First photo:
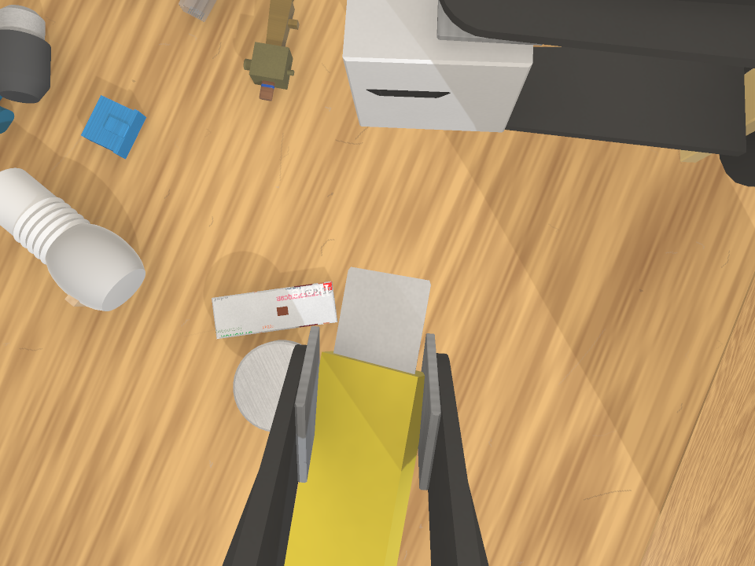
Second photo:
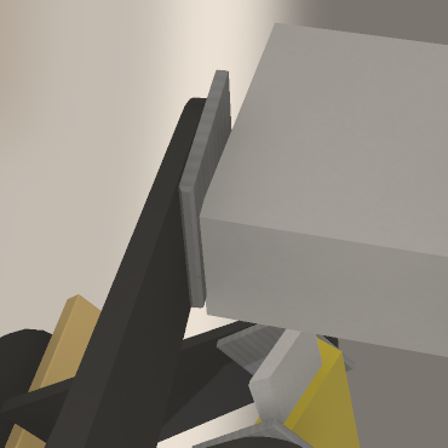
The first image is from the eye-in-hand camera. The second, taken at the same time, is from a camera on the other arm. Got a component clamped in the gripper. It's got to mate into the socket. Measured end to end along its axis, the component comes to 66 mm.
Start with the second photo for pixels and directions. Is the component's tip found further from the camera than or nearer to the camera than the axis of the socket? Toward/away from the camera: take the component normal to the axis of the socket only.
further
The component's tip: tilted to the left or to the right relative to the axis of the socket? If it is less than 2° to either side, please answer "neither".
left
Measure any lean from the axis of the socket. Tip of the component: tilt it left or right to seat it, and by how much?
Right by 7.1°
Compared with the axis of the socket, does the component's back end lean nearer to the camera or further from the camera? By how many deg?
5.4° further
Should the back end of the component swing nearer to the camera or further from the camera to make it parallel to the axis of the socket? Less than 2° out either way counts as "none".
nearer
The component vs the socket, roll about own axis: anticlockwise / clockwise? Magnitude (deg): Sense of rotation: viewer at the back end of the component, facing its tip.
22.5° anticlockwise
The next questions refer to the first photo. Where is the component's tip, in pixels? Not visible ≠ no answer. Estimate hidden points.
(391, 273)
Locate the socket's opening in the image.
(408, 93)
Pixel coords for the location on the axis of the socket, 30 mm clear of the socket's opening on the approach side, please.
(399, 220)
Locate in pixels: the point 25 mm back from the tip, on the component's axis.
(370, 393)
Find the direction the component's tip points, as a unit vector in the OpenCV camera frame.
[0.18, -0.98, -0.01]
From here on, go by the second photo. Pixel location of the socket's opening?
(351, 190)
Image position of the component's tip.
(284, 343)
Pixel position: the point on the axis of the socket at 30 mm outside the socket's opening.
(344, 310)
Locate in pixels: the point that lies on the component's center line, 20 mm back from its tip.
(298, 393)
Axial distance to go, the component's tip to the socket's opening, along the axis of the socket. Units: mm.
43.6 mm
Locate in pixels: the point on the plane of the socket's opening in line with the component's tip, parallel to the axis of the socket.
(282, 177)
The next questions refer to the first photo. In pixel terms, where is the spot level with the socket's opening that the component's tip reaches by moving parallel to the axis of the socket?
(405, 71)
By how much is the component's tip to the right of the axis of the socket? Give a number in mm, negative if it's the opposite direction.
-1.0
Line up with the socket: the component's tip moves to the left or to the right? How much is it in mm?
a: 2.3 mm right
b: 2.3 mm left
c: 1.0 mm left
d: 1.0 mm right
d
